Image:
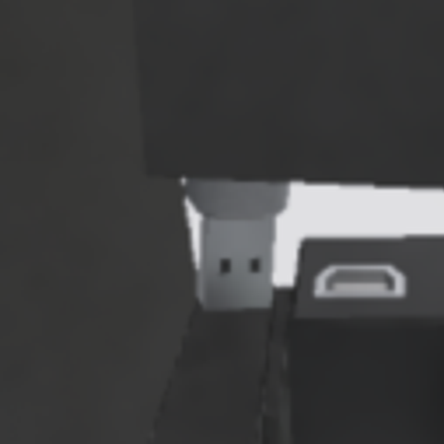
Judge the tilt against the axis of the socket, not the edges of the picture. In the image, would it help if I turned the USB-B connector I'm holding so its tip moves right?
Yes

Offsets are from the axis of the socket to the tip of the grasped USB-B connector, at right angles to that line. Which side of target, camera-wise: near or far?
Near.

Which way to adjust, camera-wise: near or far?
Far.

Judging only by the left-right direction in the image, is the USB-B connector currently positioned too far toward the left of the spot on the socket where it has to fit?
Yes

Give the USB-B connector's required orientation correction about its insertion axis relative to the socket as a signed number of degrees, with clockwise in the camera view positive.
16.8°

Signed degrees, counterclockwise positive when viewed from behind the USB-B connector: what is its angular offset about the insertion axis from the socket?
+16.8

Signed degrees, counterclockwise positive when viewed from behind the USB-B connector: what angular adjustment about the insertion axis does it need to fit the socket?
-16.8
